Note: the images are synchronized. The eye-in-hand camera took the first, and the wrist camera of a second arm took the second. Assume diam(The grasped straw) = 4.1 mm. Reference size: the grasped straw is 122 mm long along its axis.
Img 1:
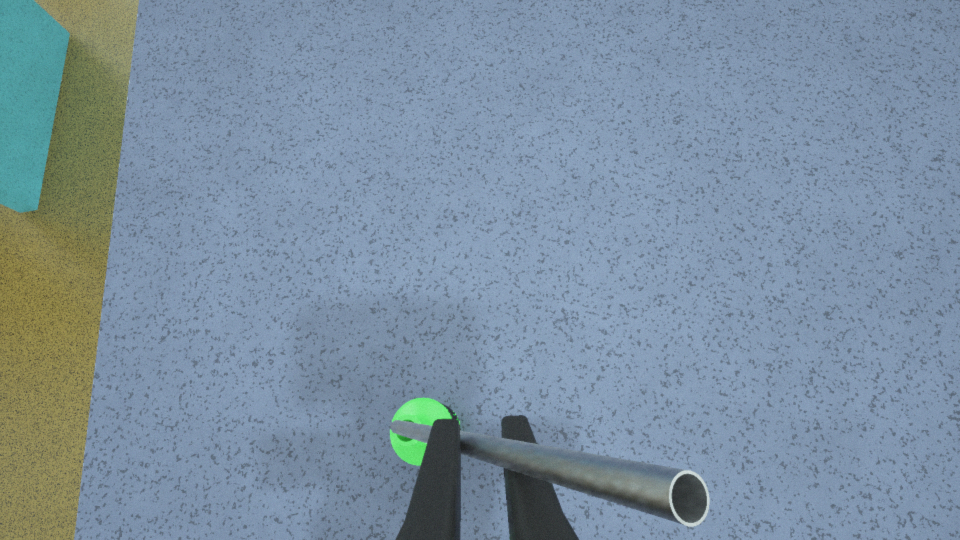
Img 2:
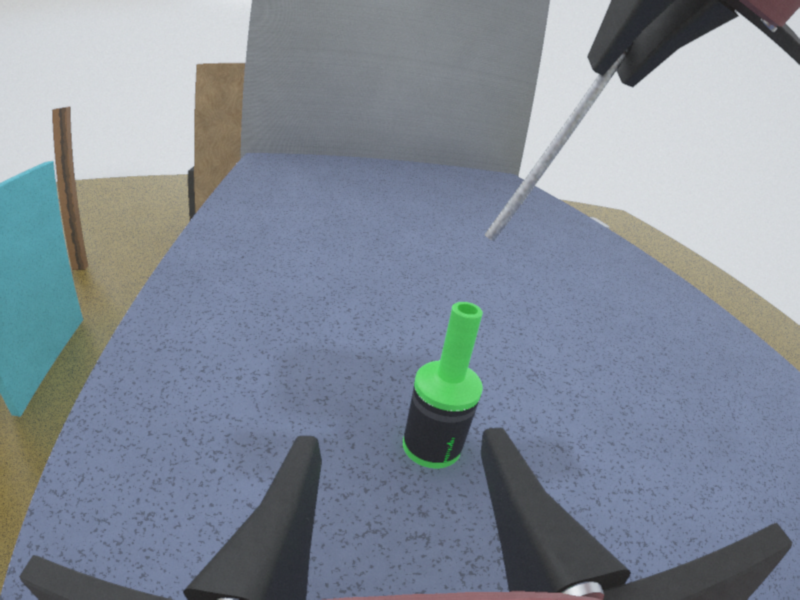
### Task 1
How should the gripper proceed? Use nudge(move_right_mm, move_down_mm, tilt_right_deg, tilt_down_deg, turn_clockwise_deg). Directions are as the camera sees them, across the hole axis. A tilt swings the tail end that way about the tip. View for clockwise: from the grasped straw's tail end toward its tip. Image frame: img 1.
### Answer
nudge(-2.3, 1.0, -23, -3, 0)
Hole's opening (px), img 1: (406, 430)
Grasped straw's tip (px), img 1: (396, 426)
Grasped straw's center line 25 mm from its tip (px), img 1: (414, 431)
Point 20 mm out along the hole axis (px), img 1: (394, 430)
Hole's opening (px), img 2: (467, 309)
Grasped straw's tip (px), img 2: (489, 237)
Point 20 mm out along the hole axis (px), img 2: (479, 259)
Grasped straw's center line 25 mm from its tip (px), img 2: (532, 179)
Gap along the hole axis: 28 mm
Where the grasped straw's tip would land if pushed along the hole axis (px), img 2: (472, 308)
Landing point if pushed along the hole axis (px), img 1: (412, 427)
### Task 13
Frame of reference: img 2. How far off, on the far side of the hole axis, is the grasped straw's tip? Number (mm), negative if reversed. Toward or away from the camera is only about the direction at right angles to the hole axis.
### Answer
2
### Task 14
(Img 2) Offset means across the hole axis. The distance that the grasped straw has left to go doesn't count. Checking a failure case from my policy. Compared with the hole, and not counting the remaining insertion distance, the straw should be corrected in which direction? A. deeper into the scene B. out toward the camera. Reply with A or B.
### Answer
B
